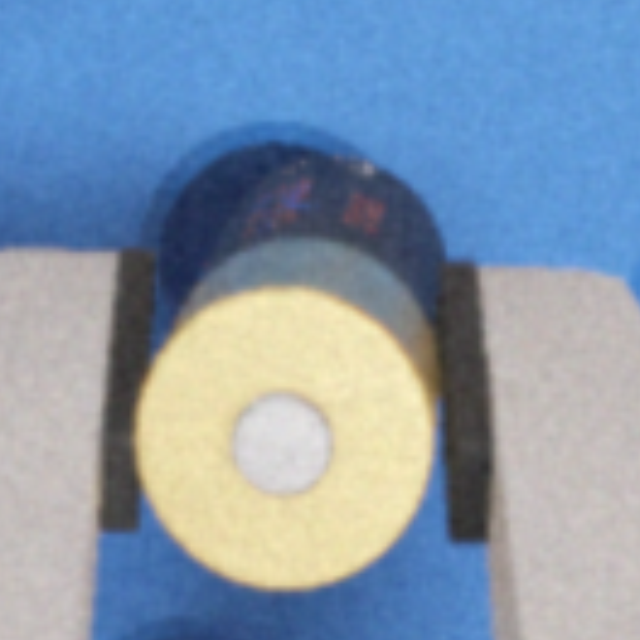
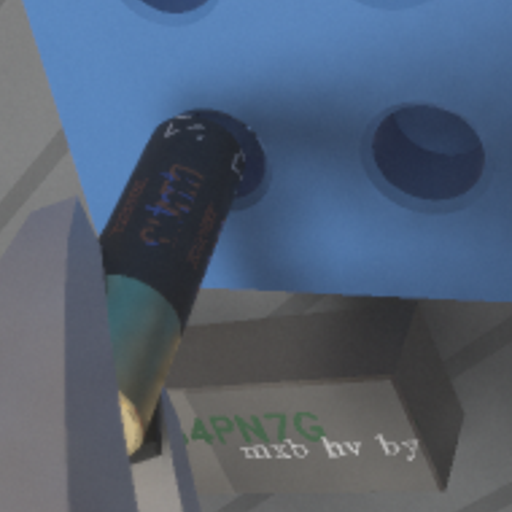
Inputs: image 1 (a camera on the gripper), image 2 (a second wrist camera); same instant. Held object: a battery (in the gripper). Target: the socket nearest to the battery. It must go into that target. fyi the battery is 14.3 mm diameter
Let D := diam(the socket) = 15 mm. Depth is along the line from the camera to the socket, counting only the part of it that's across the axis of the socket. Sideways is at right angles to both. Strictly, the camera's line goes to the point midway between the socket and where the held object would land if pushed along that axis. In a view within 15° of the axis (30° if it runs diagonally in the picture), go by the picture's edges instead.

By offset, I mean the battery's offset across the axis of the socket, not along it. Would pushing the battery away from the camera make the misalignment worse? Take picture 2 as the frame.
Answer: No

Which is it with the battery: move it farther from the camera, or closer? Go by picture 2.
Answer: Move it farther from the camera, 2.4 mm.

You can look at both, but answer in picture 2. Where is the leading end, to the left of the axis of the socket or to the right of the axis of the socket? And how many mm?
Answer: 2.6 mm left

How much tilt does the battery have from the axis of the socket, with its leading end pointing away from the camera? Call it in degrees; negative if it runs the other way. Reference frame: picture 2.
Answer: 0.0

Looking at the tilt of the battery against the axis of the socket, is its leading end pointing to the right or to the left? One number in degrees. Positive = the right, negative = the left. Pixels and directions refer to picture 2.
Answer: -6.5
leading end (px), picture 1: (333, 270)
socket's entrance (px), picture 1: (275, 261)
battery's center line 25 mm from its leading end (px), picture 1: (311, 344)
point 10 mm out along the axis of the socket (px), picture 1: (279, 276)
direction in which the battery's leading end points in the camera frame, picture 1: [0.06, 0.05, 1.00]
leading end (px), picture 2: (196, 155)
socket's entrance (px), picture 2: (214, 161)
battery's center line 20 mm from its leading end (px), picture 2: (157, 244)
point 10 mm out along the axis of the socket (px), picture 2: (190, 198)
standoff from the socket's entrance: 4.1 mm
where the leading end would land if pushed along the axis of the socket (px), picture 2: (206, 140)
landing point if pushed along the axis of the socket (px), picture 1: (330, 264)
